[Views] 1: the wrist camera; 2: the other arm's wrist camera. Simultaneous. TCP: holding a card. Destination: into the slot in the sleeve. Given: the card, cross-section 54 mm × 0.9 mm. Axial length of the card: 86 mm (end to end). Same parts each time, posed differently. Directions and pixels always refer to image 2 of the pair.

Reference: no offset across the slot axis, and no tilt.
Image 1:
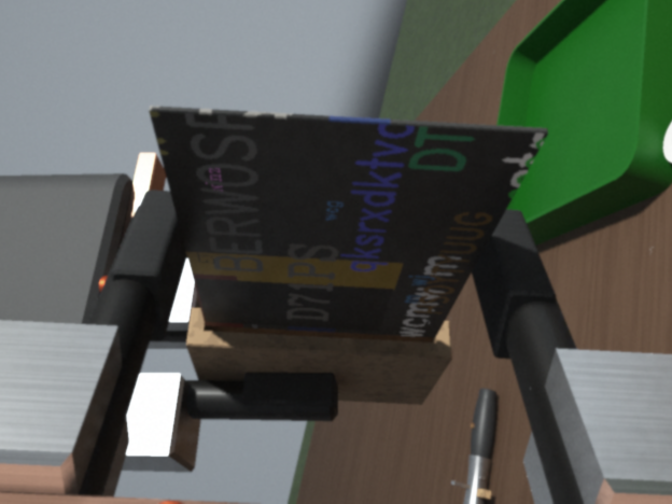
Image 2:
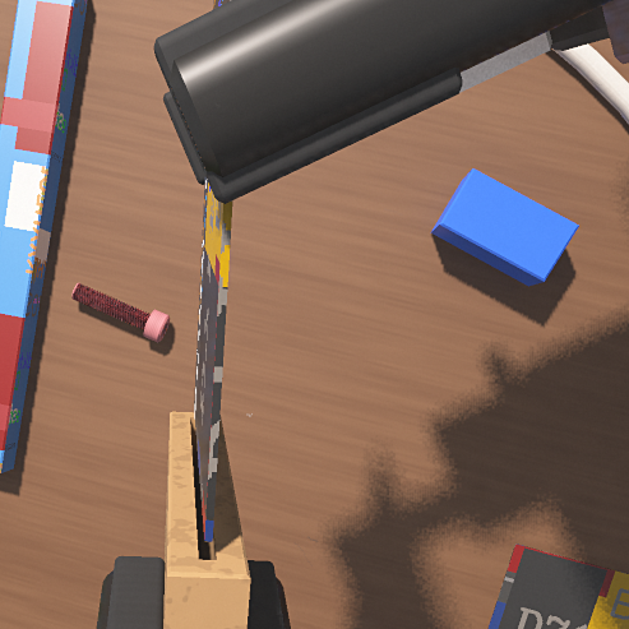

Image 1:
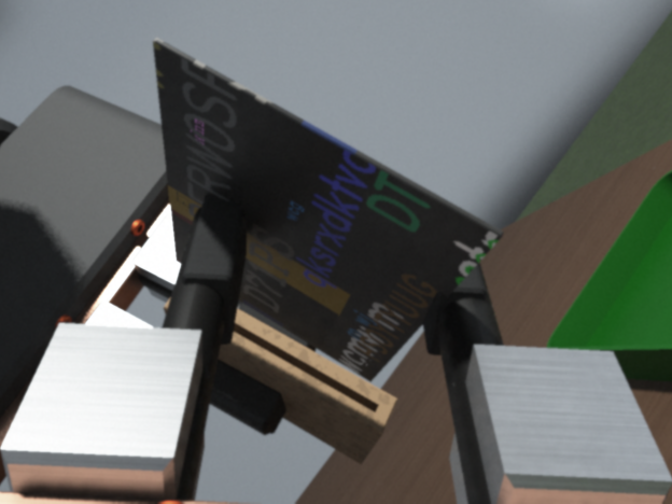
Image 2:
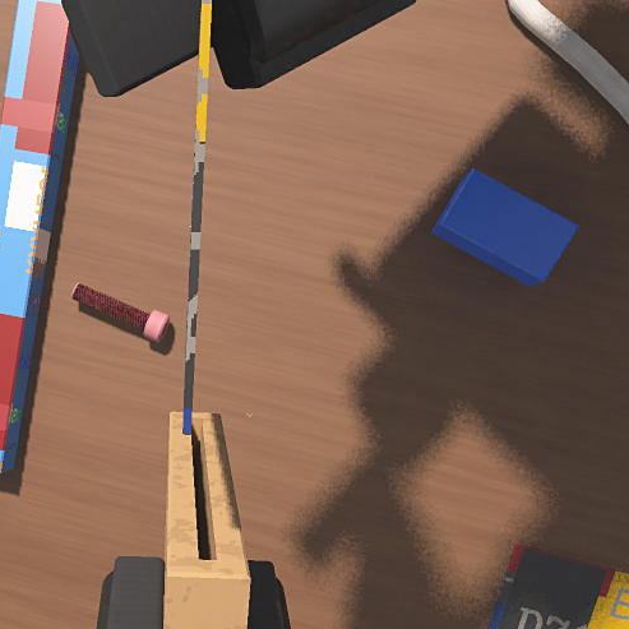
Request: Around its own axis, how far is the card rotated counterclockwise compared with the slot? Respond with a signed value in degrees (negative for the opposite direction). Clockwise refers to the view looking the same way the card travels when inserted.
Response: -1.2
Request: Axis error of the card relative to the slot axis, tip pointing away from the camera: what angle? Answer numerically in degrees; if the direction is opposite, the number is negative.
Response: -4.6
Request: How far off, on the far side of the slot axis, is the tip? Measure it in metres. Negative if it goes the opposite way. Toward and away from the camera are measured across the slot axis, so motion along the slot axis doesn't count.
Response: -0.0035
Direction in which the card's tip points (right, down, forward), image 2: [-0.04, 0.96, 0.26]

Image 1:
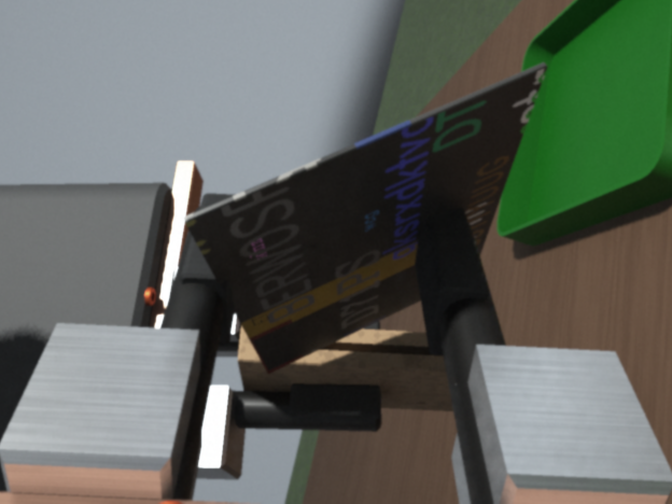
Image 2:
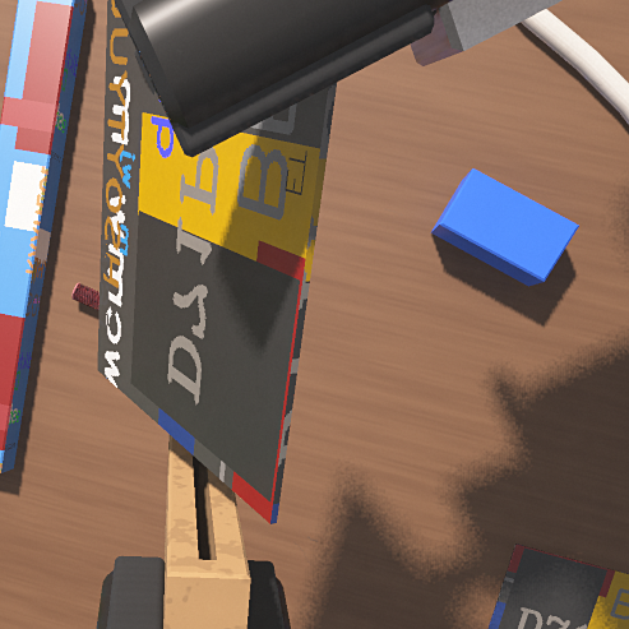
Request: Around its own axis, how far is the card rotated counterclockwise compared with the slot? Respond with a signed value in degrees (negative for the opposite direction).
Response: 26.7
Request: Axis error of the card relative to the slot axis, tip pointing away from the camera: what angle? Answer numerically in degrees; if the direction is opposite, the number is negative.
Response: 5.9
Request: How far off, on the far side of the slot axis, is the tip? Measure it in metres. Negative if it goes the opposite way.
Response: 0.0001
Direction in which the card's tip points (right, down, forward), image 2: [-0.07, 0.90, 0.43]

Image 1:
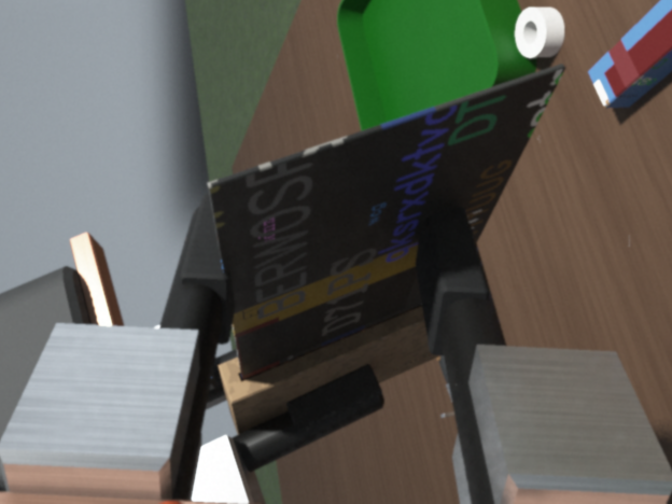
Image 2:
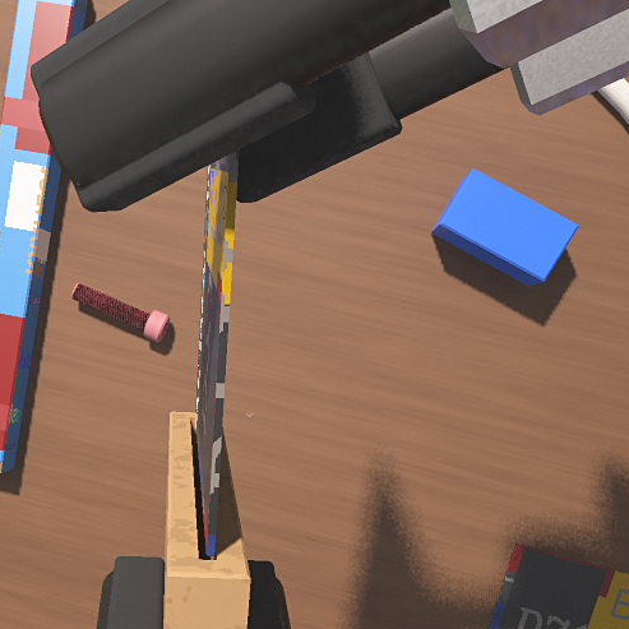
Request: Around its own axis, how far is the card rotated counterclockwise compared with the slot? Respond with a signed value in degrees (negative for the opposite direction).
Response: 0.0
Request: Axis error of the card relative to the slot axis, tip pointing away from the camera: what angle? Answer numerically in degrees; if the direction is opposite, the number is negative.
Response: 0.0
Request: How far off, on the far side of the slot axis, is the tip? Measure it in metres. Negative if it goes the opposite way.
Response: -0.0001
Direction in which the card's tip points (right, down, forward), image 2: [-0.04, 0.94, 0.34]

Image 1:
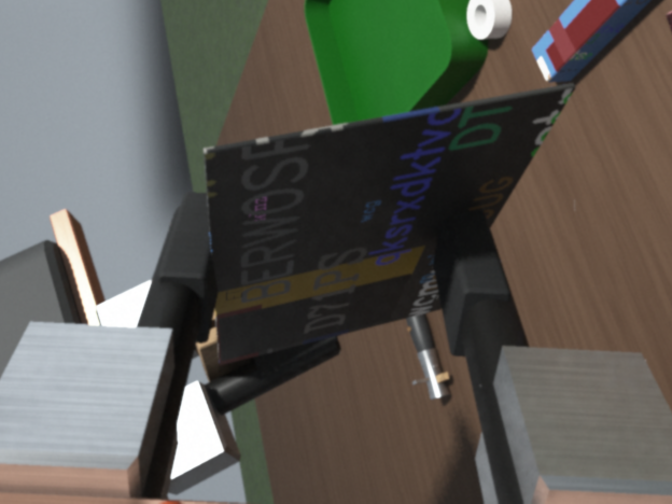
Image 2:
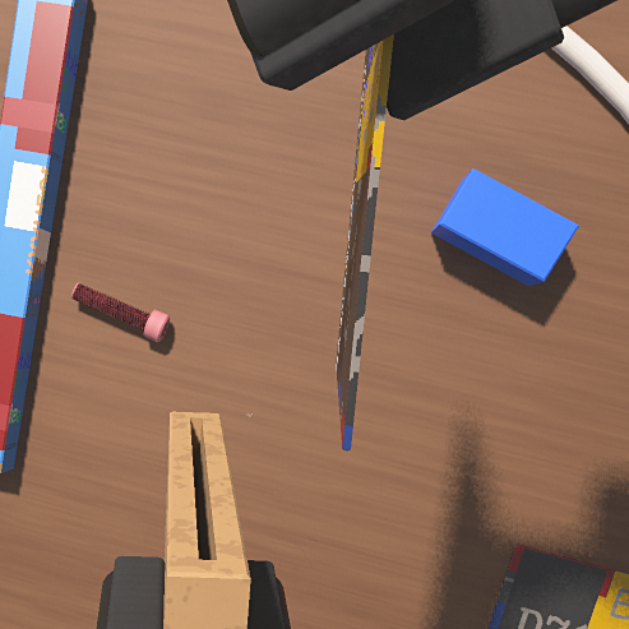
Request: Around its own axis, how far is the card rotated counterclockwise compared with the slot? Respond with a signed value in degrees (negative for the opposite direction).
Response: -10.0
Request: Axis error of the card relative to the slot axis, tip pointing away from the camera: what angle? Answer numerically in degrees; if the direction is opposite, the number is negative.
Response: -3.0
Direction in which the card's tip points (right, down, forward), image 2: [-0.04, 0.96, 0.29]
